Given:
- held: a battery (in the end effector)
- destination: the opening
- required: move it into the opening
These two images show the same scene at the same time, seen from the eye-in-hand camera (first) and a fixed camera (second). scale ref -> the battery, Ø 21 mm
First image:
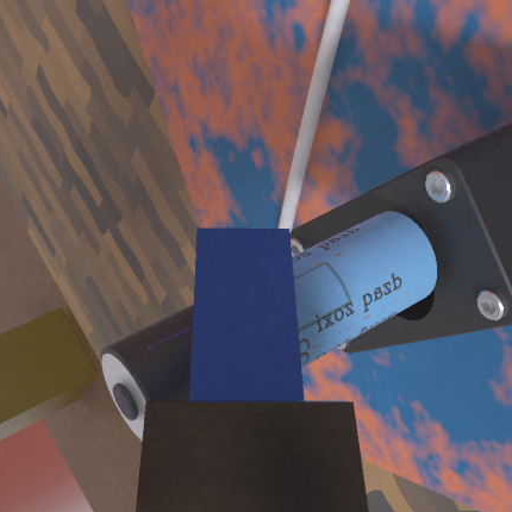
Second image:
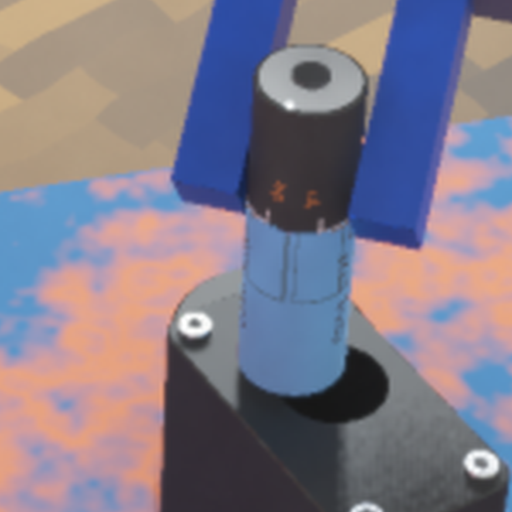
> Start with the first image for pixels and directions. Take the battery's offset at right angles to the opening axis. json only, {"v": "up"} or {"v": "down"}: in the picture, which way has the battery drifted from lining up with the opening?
{"v": "up"}

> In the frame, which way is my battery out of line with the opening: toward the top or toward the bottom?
top

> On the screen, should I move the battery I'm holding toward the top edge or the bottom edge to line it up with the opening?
bottom

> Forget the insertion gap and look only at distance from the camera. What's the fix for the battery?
Move it away from the camera.
